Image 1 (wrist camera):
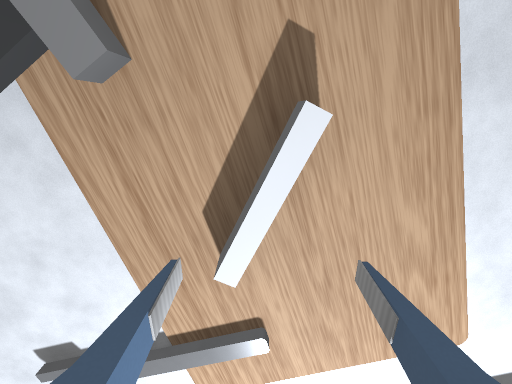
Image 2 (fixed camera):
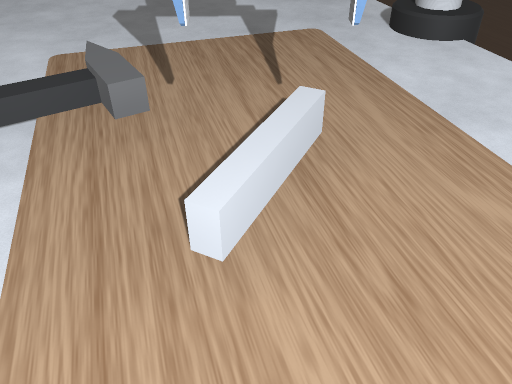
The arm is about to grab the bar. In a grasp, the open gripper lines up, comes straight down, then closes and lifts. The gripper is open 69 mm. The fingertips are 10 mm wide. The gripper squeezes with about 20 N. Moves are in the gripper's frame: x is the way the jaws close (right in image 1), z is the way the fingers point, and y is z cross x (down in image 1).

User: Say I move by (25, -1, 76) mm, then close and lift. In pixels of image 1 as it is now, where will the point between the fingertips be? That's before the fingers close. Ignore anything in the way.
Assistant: (301, 197)

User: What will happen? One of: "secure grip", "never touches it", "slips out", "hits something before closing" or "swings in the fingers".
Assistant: hits something before closing
